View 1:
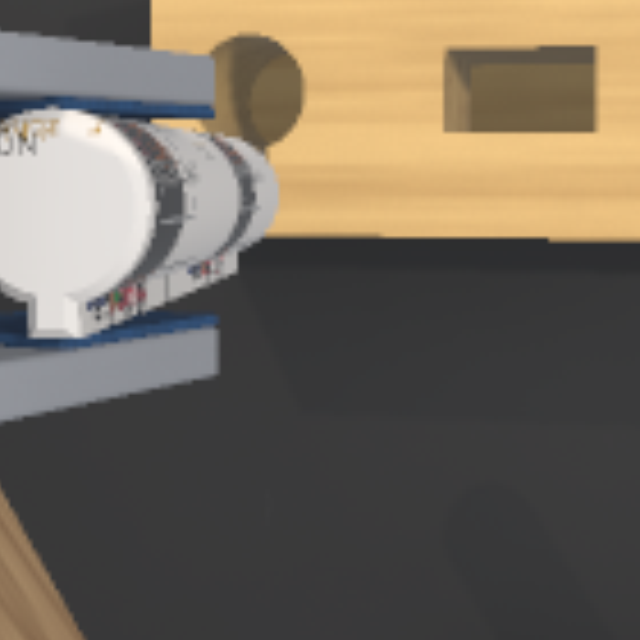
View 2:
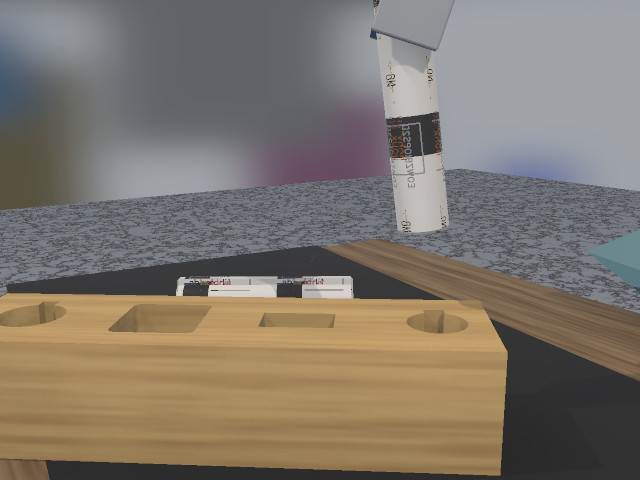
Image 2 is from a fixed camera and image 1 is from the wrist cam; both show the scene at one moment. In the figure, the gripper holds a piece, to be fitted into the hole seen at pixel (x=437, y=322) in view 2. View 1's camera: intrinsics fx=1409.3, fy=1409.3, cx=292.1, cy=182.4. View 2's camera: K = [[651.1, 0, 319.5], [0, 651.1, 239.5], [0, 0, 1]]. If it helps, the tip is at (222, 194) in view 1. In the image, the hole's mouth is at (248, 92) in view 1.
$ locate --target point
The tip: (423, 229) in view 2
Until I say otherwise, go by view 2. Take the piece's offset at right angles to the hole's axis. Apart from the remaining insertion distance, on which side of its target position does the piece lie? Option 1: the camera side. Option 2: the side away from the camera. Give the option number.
2

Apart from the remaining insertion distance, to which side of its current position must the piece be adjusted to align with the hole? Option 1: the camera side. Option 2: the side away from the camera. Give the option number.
1

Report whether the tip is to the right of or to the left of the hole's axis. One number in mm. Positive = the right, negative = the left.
-6

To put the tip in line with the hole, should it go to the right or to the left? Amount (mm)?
6 mm right

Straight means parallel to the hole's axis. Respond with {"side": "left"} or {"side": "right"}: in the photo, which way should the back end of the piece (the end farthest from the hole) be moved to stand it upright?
{"side": "right"}

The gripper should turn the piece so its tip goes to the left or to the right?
So the tip goes to the left.
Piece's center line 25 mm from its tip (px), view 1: (194, 196)
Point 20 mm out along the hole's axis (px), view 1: (216, 86)
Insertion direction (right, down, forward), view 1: [0.24, -0.01, 0.97]
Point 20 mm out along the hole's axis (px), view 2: (439, 268)
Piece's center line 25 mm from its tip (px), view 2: (416, 162)
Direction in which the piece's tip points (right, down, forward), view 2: [0.13, 0.97, 0.21]
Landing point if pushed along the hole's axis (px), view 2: (421, 306)
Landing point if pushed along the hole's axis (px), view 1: (269, 192)

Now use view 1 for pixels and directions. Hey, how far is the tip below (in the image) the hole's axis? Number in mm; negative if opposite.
18

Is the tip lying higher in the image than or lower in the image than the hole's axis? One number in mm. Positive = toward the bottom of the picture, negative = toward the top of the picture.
18
